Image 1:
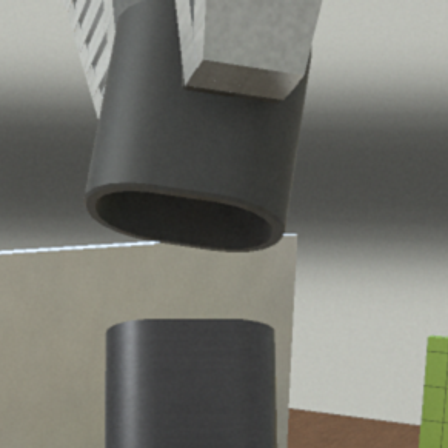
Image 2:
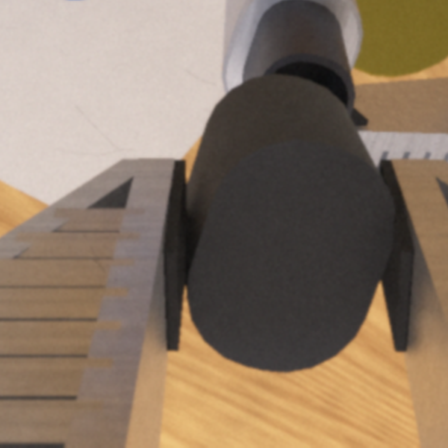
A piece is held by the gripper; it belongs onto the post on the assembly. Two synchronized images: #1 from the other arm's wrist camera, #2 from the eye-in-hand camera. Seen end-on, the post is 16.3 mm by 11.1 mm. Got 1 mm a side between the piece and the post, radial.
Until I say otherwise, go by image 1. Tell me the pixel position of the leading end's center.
(183, 221)
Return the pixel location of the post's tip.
(189, 334)
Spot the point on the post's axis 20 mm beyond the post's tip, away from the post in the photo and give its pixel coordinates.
(188, 142)
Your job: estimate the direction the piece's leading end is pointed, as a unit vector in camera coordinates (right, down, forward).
[-0.17, 0.97, -0.17]
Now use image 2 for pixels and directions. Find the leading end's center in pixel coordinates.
(270, 172)
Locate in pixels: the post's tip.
(297, 119)
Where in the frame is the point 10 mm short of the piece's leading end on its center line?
(279, 212)
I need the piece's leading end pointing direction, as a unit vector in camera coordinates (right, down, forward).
[-0.07, -0.24, 0.97]
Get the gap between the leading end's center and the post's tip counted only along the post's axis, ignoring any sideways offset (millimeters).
12.9
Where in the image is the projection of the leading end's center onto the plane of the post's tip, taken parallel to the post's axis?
(267, 114)
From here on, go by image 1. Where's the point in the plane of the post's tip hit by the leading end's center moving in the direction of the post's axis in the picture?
(183, 344)
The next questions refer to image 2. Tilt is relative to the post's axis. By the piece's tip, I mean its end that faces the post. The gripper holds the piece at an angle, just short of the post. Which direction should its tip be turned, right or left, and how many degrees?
Right, 4 degrees
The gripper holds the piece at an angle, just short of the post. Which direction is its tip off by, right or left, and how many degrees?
Left, 4 degrees
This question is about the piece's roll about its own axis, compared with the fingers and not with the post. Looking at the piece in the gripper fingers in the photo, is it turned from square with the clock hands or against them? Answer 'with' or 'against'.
with
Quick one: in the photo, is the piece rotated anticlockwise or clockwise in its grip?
It's rotated clockwise in its grip.
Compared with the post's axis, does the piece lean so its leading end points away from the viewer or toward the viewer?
Away
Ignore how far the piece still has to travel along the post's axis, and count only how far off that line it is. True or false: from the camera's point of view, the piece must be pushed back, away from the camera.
True
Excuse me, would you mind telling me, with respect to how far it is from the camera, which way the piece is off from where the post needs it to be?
Too near the camera
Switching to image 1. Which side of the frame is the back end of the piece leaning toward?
Right
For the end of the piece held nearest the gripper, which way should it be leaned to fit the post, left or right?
left
